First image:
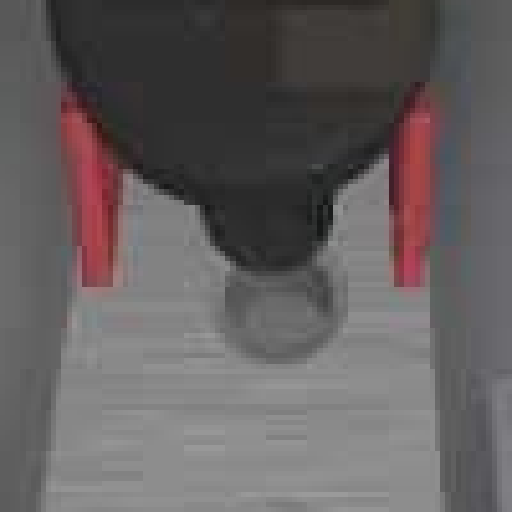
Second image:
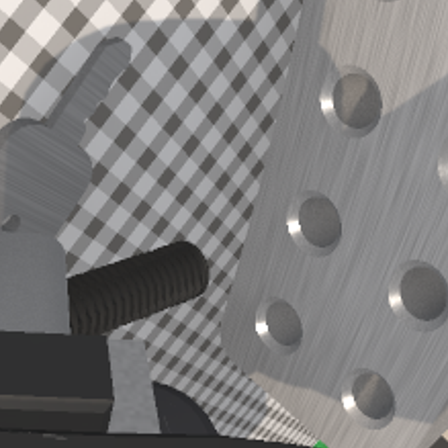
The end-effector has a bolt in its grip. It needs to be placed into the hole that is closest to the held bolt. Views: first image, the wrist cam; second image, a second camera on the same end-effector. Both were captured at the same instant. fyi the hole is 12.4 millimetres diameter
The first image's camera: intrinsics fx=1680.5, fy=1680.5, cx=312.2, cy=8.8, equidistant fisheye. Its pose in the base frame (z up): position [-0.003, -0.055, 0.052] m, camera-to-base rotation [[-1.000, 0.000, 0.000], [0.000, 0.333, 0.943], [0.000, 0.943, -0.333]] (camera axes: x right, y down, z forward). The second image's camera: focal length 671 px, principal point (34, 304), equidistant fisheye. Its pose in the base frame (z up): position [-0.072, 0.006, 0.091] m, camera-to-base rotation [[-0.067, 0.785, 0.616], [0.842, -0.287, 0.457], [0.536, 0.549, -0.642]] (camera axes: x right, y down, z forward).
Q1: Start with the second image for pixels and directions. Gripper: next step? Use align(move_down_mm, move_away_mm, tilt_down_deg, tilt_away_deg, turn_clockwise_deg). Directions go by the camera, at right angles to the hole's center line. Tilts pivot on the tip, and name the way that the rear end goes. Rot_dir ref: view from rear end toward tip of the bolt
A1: align(0.1, -0.1, 0, 0, 0)
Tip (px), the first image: (268, 212)
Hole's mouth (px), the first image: (277, 293)
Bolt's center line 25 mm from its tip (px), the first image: (260, 141)
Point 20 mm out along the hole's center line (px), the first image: (274, 260)
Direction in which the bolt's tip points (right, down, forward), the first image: [0.00, 0.33, 0.94]
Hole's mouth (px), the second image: (313, 224)
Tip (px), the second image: (189, 268)
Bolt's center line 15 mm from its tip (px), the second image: (132, 289)
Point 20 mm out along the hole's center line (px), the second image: (261, 243)
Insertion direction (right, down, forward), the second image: [0.84, -0.29, 0.46]
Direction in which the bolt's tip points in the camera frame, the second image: [0.84, -0.29, 0.46]
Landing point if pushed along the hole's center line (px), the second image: (313, 223)
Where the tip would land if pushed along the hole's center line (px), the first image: (278, 292)
